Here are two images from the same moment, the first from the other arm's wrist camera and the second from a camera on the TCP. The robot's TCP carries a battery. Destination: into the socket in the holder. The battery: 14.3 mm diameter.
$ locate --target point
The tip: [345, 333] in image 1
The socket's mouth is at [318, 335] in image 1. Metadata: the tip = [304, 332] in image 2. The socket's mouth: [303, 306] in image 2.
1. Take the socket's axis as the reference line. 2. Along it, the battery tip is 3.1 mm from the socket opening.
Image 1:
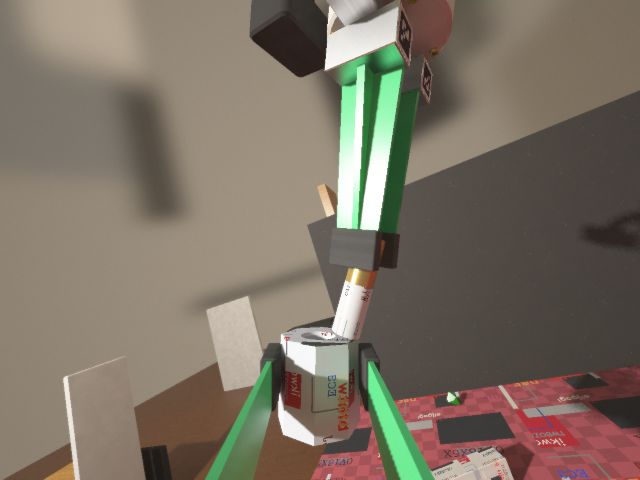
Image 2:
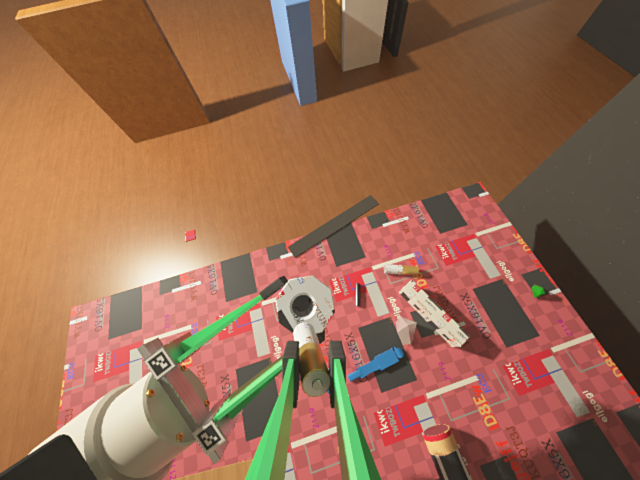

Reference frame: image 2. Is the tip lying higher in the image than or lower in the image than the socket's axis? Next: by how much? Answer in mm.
Lower, 16.7 mm
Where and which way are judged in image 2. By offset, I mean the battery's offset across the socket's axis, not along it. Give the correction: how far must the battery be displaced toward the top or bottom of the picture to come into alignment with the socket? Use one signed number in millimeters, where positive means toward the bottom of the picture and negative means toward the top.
-16.7 mm
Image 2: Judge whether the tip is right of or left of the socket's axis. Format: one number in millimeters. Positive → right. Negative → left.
0.8
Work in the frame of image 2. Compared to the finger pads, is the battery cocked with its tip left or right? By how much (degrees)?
Left, 9°
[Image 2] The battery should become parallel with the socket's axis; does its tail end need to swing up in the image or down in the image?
Up
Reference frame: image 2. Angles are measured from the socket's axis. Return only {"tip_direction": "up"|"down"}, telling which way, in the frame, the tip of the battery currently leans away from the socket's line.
{"tip_direction": "up"}
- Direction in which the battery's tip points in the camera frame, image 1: [-0.27, 0.96, -0.04]
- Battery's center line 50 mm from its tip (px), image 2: [316, 383]
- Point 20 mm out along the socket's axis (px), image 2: [304, 309]
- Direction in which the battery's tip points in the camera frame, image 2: [-0.18, -0.11, 0.98]
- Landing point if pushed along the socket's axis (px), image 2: [304, 331]
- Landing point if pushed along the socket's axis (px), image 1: [345, 340]
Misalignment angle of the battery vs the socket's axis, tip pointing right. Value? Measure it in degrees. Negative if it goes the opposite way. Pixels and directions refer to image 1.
-15
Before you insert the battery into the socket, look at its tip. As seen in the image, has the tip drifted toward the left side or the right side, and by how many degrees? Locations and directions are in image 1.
The left side, 15 degrees
